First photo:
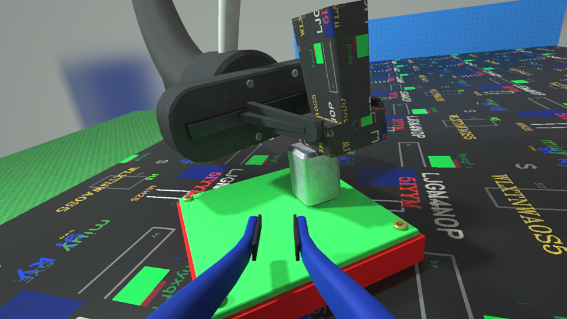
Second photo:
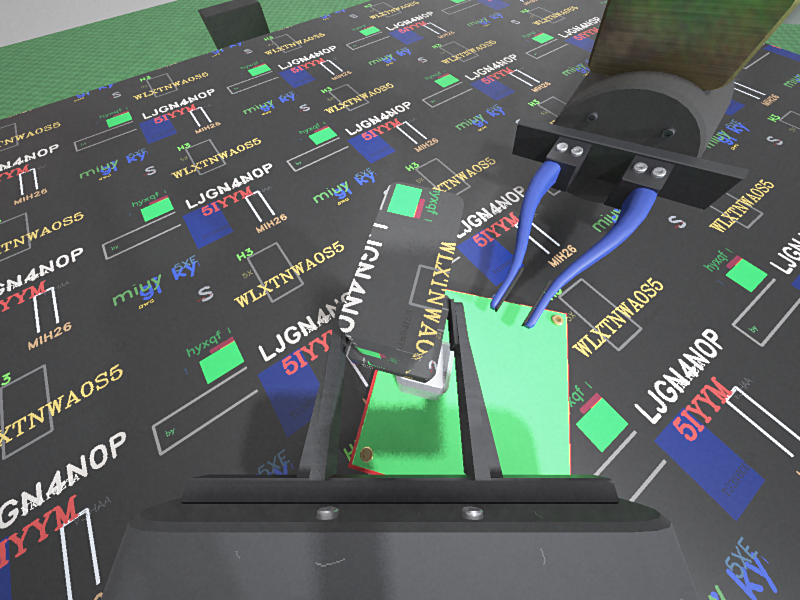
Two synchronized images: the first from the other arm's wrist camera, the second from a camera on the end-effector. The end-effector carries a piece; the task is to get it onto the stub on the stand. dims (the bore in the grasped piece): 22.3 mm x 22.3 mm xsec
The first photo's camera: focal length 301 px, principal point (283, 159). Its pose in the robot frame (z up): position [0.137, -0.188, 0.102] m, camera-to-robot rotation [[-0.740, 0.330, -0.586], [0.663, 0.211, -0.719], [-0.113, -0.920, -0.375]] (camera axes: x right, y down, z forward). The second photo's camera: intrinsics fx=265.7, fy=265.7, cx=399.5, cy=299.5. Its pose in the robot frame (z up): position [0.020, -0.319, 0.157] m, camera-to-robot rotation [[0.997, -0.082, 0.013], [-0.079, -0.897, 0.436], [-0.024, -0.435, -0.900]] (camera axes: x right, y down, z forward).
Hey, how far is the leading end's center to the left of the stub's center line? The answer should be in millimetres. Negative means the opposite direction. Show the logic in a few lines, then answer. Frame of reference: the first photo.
Leading end at (342, 140), stub at (312, 145)
Gap along the axis ≈ 1.8 mm
Pushed straight on, it lands at (342, 143)
Its miss has a component of 30.2 px to the right
Scale that way ≈ 1.92 px/mm
Offset = 30.2 / 1.92 = 15.7 mm
=> -15.7
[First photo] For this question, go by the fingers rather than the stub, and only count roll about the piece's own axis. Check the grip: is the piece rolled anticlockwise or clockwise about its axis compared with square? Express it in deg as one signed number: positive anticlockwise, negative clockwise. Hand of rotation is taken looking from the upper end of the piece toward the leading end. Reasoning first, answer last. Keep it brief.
Across its leading end, its midline runs from (314, 149) to (368, 131)
Square in the fingers, that would run from (319, 151) to (362, 130)
So it's rolled about 15° clockwise
=> -15
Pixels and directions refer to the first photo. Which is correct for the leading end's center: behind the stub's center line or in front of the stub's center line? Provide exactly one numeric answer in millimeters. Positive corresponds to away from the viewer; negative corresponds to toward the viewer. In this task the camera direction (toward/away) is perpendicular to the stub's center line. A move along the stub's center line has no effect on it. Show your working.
The first photo: leading end at (342, 140), stub at (312, 145)
The second photo: leading end at (399, 334), stub at (426, 361)
Let g be the gap along the axis, d the offset away from the first photo's camera, and s the offset to the right in the first photo
s ≈ 15.8 mm
In the first photo it looks 1.3 mm out along the axis: 0.94 g + 0.34 d - 0.02 s = 1.3
In the second photo it looks 7.3 mm out along the axis: 0.23 g - 0.88 d + 0.42 s = 7.3
Solving: g = 1.8 mm, d = -0.3 mm
=> -0.3
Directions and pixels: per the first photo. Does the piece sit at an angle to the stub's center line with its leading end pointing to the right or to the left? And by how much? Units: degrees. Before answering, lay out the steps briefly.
Leading end at (342, 140)
50 mm back along its center line: (329, 38)
If it were straight, that would be at (337, 37)
The difference has a component of 8.6 px to the left
At about 2.22 px/mm, that's 8.6 / 2.22 = 3.9 mm
Its upper end leans asin(3.9 / 50) = 4° that way, so its leading end points to the right
=> 4° right
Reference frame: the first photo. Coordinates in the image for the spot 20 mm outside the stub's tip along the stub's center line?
(309, 108)
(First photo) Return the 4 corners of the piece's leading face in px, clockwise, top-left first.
(300, 142), (350, 125), (389, 138), (331, 158)
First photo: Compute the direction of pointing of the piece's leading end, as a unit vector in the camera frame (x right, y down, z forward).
[0.19, 0.91, 0.37]
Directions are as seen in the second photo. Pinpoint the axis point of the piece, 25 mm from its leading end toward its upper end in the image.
(401, 314)
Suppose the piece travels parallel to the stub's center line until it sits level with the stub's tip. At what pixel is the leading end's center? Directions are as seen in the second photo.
(399, 335)
